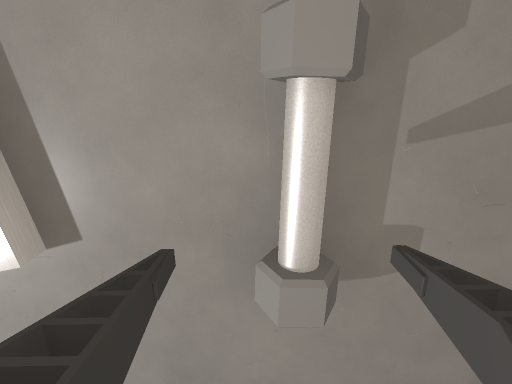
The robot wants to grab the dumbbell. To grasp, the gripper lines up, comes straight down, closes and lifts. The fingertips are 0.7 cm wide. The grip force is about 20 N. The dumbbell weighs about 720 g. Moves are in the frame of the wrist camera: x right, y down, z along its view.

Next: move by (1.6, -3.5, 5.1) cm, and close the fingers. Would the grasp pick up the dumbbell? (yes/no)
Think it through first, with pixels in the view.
Open fingertips: (230, 173) and (376, 170)
Their height above the table: 1.8 cm
Way in: clear.
The fingers overlap it by 1.5 cm from their tips.
Width at the pads: 2.3 cm
Once gripped, the pads press on it head-on.
Weight: about 720 g
Center of mass: (304, 178), 0.3 cm horizontally from the middle of where it's gripped
The pads can hold that.
Answer: yes

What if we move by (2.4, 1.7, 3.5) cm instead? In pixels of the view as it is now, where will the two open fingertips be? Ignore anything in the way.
(243, 274) and (404, 272)
